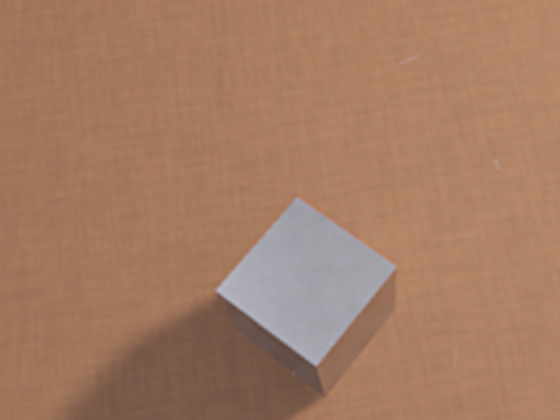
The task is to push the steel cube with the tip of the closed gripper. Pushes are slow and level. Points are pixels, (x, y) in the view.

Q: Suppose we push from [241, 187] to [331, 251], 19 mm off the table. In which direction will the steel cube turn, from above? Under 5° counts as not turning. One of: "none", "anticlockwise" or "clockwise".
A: clockwise
